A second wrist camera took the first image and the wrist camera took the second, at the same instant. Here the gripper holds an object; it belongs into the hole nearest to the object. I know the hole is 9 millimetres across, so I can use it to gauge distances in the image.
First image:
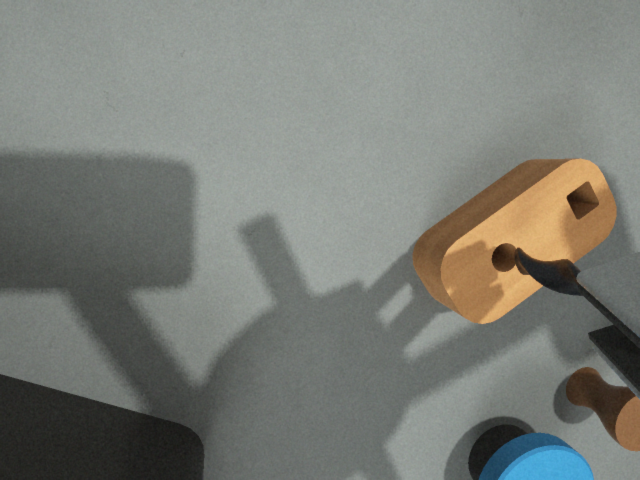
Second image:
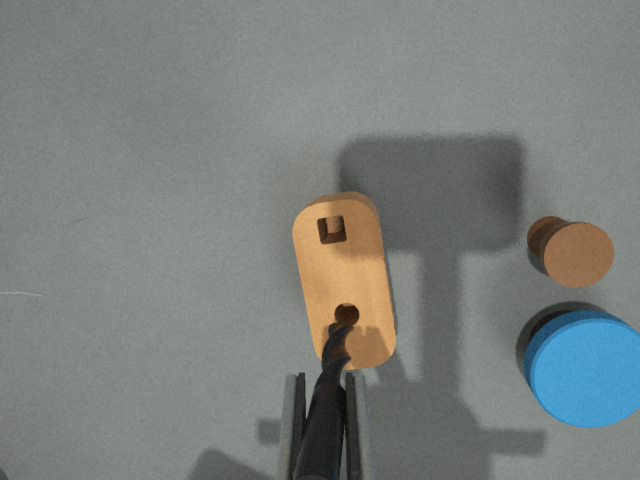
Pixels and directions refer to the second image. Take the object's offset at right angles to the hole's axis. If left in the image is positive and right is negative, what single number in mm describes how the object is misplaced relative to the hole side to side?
+1 mm
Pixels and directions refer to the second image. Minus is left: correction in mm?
1 mm
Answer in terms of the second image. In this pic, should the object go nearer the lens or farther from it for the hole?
Nearer
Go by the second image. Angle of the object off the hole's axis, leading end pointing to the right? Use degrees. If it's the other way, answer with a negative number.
0
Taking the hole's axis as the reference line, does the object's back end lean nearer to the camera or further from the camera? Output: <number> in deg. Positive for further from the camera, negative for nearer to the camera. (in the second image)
0
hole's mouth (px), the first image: (505, 257)
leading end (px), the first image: (521, 261)
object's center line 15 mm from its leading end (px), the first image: (556, 273)
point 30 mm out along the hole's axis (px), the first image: (573, 280)
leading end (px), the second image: (341, 327)
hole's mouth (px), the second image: (346, 314)
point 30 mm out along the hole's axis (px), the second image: (340, 351)
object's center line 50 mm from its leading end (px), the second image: (327, 412)
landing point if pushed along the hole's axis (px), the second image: (343, 316)
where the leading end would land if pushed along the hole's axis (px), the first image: (501, 255)
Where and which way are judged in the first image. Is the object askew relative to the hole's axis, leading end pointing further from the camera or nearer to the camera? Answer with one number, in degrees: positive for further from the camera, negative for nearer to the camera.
0
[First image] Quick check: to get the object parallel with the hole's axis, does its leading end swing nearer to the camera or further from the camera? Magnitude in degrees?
0°
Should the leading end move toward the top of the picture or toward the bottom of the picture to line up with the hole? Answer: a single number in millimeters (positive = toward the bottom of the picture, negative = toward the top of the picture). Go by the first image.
0
